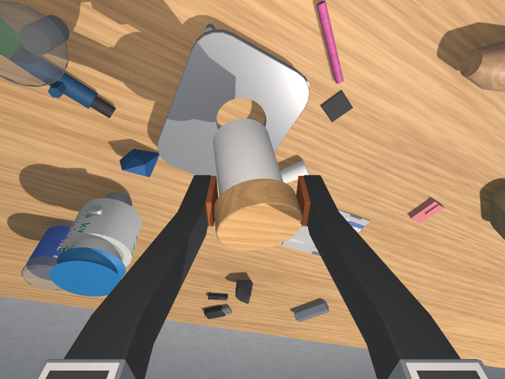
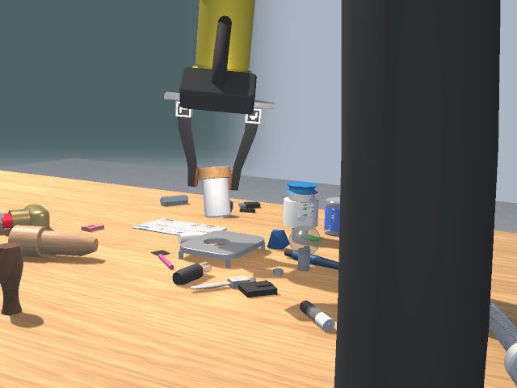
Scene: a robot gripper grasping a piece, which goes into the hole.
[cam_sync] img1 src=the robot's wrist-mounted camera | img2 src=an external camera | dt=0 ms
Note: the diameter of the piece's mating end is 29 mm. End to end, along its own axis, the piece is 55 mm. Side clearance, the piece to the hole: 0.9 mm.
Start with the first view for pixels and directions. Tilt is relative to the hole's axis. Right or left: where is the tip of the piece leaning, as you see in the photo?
left
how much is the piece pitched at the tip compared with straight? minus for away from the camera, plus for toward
+10°
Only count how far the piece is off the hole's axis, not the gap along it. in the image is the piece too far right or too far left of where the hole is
too far left
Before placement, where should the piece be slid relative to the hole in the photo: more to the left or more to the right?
It should be slid more to the right.
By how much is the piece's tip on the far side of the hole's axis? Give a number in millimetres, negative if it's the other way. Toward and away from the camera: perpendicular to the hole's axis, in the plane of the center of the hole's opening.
-6.6
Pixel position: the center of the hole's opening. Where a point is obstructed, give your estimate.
[241, 122]
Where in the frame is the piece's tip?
[240, 139]
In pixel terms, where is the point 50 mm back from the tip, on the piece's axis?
[258, 219]
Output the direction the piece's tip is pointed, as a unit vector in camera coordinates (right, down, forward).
[-0.17, -0.77, 0.61]
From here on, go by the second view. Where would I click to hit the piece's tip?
[218, 216]
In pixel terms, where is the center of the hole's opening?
[216, 241]
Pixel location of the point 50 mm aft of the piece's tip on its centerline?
[214, 172]
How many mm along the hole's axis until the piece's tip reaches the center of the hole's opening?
30.2 mm
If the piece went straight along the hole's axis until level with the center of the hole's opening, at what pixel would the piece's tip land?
[217, 243]
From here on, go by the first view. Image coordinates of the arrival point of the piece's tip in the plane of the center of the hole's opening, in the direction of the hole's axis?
[239, 112]
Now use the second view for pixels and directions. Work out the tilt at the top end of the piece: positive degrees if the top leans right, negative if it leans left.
-6°
